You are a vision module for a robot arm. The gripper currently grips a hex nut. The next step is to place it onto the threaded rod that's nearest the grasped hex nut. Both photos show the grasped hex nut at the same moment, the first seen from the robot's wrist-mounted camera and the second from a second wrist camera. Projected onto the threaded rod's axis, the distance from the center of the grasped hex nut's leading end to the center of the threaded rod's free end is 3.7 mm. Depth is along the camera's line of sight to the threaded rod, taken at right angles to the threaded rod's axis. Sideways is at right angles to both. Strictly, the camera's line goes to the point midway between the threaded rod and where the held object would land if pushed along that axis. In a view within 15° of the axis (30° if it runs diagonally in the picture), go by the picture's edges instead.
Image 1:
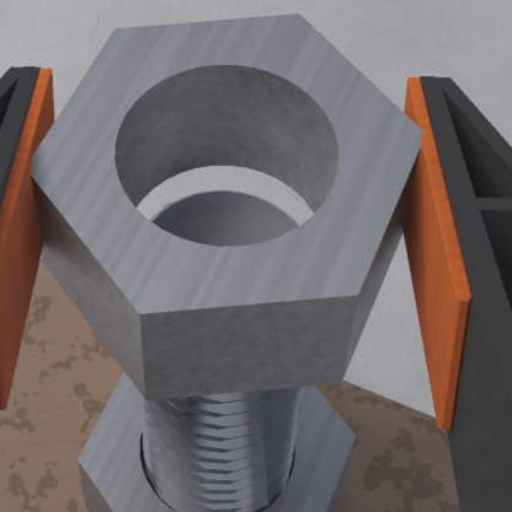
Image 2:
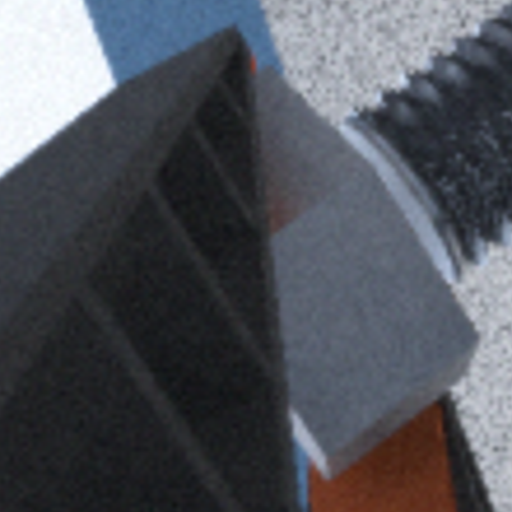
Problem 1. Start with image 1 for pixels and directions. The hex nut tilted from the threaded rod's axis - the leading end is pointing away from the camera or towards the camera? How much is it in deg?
0 degrees

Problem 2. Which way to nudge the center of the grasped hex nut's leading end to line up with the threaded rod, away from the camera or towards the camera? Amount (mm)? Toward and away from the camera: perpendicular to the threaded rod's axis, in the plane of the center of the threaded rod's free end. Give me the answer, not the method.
0.0 mm

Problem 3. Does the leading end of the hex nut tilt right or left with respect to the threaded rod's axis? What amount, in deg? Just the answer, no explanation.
0 degrees

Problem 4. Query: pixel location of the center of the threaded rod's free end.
(223, 263)

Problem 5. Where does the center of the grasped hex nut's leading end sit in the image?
(223, 247)

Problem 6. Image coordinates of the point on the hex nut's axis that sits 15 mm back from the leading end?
(225, 178)

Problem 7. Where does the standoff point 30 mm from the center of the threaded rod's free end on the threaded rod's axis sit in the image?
(228, 118)

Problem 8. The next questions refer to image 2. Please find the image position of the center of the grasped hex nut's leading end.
(370, 221)

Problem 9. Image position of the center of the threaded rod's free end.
(395, 203)

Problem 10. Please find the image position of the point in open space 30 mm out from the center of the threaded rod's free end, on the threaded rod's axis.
(183, 357)

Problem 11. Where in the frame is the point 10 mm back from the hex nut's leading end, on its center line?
(301, 271)

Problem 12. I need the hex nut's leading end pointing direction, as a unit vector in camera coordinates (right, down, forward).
[0.81, -0.54, 0.23]

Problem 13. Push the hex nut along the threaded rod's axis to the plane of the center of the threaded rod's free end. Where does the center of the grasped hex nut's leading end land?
(395, 203)

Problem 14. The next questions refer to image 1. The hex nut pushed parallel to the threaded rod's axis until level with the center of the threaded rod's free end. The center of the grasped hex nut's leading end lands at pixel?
(223, 263)
